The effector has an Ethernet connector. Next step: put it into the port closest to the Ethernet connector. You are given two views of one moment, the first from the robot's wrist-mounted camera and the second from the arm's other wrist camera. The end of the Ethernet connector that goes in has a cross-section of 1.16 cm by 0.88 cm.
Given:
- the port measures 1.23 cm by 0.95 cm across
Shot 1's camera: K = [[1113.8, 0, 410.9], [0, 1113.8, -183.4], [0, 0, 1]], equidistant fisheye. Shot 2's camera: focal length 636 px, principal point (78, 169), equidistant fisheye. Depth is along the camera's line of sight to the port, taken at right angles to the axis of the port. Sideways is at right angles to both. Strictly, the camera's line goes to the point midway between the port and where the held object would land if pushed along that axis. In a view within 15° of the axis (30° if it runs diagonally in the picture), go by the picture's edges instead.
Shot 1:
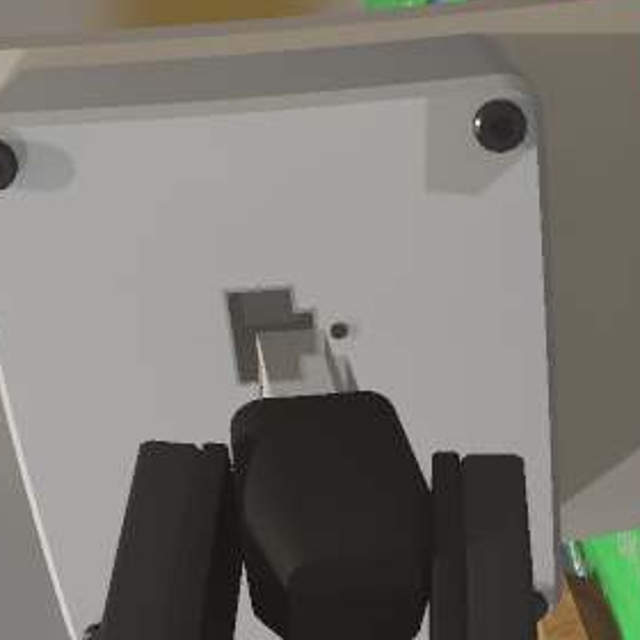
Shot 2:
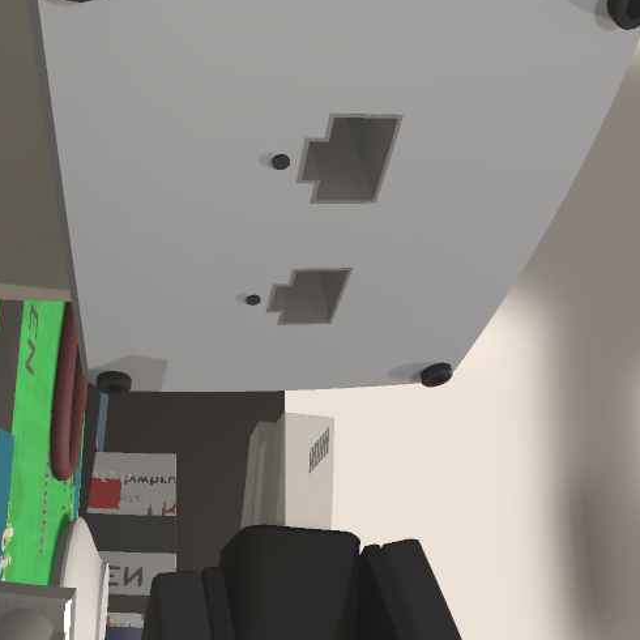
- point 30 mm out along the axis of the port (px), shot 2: (340, 504)
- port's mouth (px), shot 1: (264, 336)
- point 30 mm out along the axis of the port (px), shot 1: (259, 484)
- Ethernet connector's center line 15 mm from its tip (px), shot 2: (288, 543)
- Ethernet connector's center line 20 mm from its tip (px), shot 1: (322, 491)
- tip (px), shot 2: (295, 432)
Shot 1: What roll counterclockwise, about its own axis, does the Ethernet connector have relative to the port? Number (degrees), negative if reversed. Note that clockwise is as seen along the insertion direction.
-5
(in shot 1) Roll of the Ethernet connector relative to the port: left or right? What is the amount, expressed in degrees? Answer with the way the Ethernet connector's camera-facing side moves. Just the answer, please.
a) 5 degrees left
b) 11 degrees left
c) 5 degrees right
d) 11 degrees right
c
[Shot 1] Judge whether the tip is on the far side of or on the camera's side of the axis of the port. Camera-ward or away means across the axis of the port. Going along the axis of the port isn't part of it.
camera's side
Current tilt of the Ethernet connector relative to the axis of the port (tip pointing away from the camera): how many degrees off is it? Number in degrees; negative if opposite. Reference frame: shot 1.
1
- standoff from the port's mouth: 18.3 mm
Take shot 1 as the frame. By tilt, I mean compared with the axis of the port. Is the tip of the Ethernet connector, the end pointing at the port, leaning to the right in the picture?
No
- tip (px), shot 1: (291, 378)
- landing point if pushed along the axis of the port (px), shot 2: (283, 317)
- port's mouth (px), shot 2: (313, 297)
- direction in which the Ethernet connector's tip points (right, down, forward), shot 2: [0.21, -0.67, 0.71]
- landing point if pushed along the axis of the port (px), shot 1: (290, 299)
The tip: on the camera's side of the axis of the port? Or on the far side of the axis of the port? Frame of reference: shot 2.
far side
